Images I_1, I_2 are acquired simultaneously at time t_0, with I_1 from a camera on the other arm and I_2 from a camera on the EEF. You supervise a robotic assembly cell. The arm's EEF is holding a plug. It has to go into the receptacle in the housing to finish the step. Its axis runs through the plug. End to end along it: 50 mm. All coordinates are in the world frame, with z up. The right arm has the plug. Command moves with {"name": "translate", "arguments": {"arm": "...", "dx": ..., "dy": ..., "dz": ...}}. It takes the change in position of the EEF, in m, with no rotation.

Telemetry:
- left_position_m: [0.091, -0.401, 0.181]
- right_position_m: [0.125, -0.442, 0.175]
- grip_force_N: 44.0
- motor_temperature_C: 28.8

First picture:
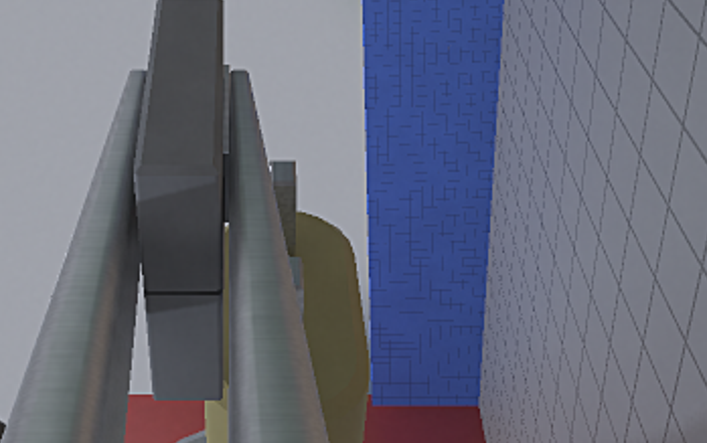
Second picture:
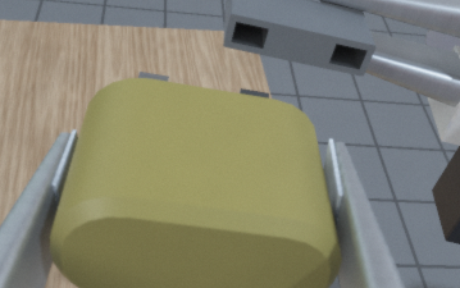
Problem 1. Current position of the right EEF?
[0.125, -0.442, 0.175]
